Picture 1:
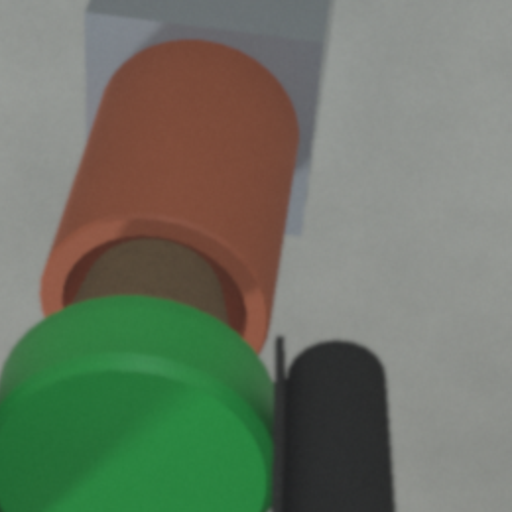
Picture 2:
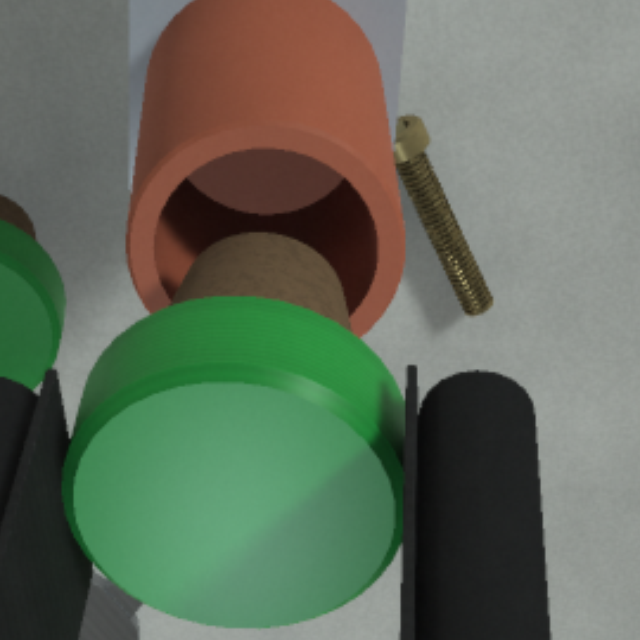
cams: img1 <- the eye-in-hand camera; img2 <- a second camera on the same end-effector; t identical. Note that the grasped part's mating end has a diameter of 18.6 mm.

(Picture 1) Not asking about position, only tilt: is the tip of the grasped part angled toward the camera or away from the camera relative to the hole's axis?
Away
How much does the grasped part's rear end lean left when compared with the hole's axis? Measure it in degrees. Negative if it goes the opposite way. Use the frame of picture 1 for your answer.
-4
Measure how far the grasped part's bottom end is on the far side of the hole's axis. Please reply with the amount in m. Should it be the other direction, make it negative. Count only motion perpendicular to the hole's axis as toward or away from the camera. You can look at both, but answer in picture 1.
-0.0036
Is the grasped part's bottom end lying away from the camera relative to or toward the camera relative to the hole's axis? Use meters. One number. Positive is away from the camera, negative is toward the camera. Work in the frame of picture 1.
-0.0036
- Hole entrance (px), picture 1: [154, 311]
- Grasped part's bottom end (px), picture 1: [153, 298]
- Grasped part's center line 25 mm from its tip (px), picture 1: [132, 456]
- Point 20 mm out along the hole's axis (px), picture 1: [122, 443]
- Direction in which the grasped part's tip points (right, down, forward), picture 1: [0.00, -0.64, 0.77]
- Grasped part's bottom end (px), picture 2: [263, 302]
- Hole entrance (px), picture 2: [266, 252]
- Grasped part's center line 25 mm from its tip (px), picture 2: [238, 484]
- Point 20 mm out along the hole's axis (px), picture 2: [268, 371]
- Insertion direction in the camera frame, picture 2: [-0.08, -0.57, 0.81]
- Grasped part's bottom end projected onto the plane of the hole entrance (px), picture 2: [263, 289]
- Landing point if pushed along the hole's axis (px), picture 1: [156, 284]
